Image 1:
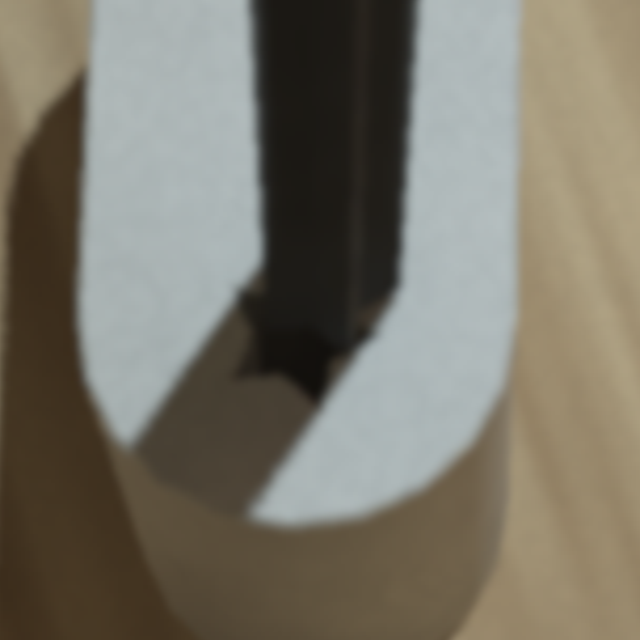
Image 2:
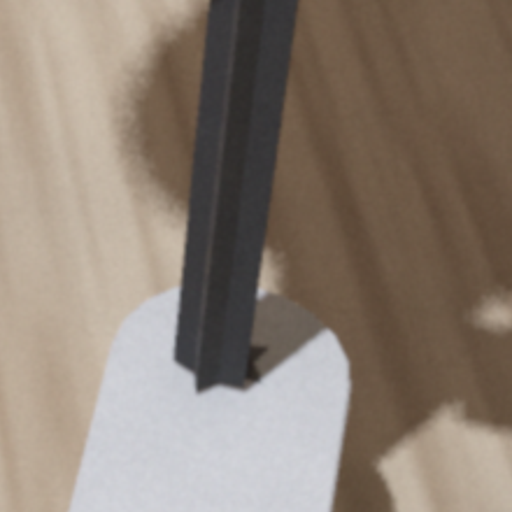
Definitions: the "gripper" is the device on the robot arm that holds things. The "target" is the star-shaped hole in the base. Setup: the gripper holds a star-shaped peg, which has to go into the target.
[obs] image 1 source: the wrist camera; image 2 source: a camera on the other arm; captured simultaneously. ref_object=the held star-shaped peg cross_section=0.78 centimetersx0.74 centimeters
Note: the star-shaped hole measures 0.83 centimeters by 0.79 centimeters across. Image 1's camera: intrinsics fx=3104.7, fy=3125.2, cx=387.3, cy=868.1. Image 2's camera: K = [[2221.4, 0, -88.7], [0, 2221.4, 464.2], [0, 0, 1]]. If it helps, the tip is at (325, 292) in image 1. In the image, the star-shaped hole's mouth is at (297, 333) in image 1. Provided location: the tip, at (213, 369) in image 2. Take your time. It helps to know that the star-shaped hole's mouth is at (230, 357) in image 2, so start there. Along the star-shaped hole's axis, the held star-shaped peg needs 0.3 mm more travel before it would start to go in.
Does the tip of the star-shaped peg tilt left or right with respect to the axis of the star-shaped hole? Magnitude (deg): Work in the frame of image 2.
right, 2.6 degrees
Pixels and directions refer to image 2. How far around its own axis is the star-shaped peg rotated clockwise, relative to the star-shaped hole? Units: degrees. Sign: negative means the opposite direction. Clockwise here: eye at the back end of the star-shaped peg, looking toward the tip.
-1.2
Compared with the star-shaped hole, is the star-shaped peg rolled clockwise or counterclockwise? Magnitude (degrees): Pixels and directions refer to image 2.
counterclockwise, 1.2 degrees
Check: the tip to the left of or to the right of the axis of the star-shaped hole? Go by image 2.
left
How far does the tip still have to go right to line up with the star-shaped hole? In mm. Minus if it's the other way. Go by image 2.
1.5
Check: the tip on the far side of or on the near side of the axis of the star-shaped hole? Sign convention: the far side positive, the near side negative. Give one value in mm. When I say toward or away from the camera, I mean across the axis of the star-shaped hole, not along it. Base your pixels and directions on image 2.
-2.3
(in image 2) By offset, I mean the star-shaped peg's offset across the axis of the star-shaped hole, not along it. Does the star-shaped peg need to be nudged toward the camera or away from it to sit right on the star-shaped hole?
Away from it
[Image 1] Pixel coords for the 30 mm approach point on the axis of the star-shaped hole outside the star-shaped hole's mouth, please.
(262, 92)
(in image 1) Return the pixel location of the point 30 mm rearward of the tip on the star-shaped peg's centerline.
(326, 40)
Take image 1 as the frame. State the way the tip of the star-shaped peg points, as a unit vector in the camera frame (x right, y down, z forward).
[-0.02, 0.20, 0.98]
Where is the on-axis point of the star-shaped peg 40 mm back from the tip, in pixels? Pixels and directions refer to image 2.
(251, 53)
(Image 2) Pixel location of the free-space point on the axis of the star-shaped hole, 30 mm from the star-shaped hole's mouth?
(275, 131)
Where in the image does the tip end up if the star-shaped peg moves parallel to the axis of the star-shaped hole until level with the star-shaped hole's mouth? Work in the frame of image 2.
(212, 371)
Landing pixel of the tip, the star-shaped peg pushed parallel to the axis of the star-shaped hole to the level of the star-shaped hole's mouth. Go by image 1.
(326, 294)
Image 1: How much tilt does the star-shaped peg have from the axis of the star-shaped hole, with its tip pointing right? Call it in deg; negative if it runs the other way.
-2.6
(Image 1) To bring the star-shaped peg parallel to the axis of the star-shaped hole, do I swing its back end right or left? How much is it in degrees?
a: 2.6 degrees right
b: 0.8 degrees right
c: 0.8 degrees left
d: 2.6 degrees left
d
